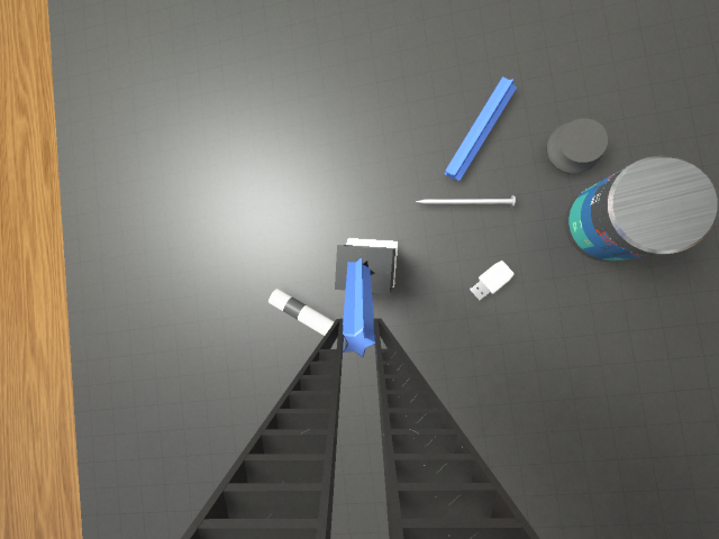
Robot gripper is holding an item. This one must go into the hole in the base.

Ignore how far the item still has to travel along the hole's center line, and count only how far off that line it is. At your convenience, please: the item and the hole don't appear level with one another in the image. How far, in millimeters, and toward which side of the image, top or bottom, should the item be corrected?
Toward the bottom, 5.4 mm
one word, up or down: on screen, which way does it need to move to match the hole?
down
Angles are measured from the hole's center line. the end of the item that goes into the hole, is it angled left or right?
left
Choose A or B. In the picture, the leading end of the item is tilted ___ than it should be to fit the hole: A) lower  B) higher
B
